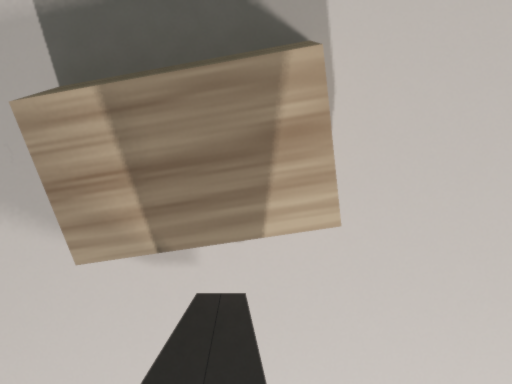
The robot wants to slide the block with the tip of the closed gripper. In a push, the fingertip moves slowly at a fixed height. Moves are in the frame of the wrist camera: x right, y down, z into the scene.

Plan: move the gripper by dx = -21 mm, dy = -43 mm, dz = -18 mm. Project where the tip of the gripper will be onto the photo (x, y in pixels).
(113, 122)

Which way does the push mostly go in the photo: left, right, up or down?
up

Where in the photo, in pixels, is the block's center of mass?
(192, 152)

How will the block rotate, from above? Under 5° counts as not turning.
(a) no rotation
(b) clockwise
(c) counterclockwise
b
